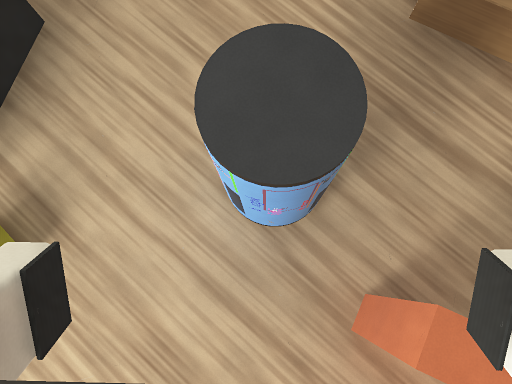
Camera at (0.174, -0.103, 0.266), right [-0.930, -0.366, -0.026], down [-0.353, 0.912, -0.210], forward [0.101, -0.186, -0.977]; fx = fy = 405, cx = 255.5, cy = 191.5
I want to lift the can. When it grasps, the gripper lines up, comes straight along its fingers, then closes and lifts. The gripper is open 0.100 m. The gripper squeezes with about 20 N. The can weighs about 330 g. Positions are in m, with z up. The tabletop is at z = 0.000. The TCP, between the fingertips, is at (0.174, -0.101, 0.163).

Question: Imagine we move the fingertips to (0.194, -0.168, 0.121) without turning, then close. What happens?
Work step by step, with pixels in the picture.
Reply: Open fingertips: (151, 97) and (412, 98)
Their height above the table: 0.121 m
Way in: clear.
The fingers overlap it by 0.007 m from their tips.
Width at the pads: 0.065 m
Once gripped, the pads press on it head-on.
Weight: about 330 g
Center of mass: (276, 150)
The pads can hold that.
Answer: It's held firmly, and lifts cleanly.
